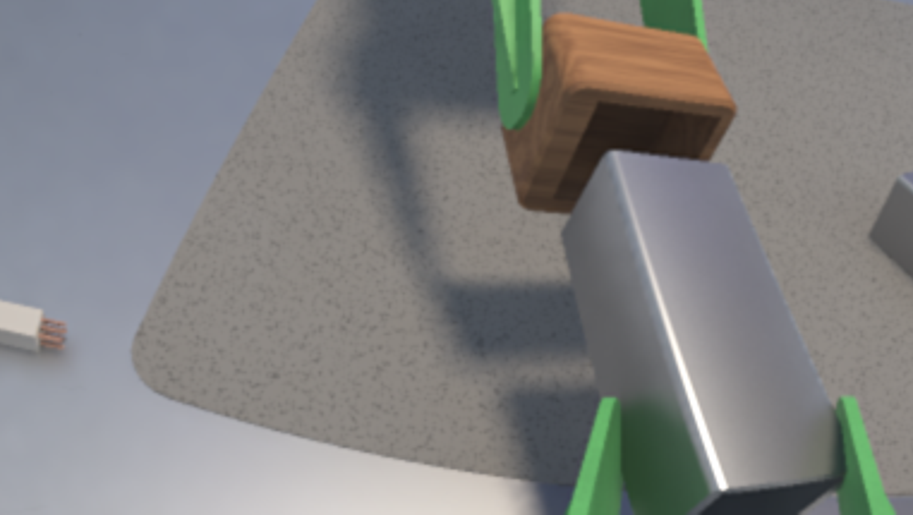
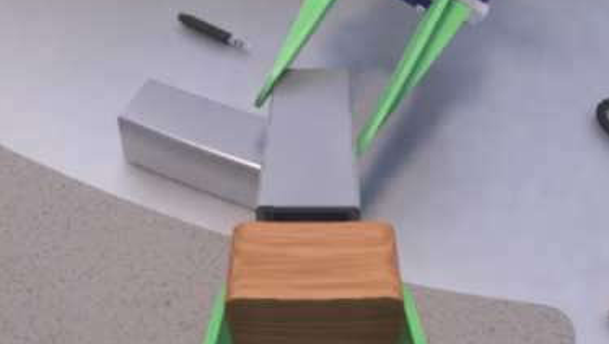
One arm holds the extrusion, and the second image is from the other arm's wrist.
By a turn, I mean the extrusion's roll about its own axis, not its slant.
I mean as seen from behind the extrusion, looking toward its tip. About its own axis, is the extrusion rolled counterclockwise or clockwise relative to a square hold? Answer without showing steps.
clockwise
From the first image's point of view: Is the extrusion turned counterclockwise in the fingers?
no
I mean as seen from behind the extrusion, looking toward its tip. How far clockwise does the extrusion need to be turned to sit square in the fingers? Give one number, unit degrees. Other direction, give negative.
-28
